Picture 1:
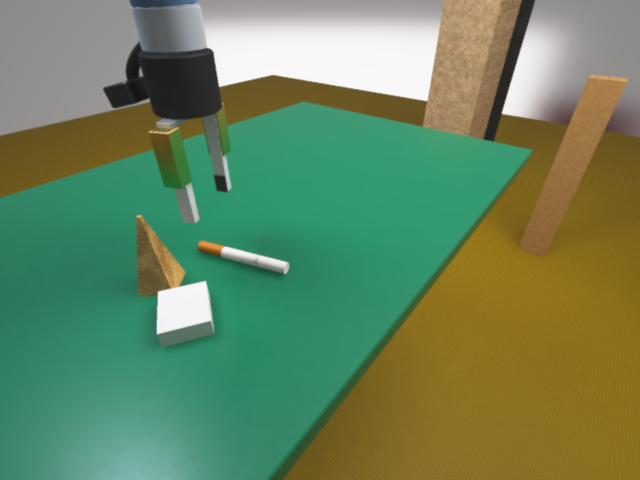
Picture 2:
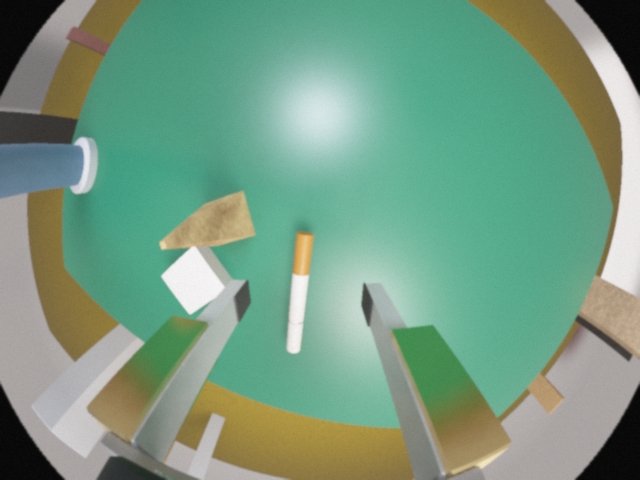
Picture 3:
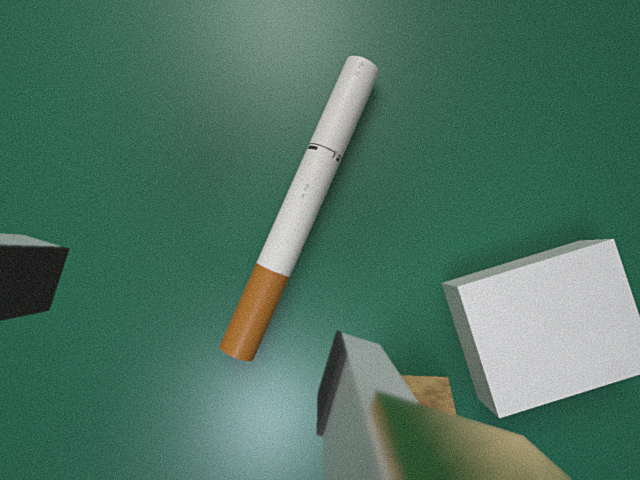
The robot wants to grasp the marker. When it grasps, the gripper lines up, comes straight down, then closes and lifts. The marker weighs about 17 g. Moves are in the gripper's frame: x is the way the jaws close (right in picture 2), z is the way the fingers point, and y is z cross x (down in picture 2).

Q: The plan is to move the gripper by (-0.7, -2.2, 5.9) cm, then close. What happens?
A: The fingers miss it, and close on air.

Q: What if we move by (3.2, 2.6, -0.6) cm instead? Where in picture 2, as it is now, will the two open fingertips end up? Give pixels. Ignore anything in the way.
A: (296, 330) and (402, 327)

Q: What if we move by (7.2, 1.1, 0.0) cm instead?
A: (355, 308) and (450, 301)
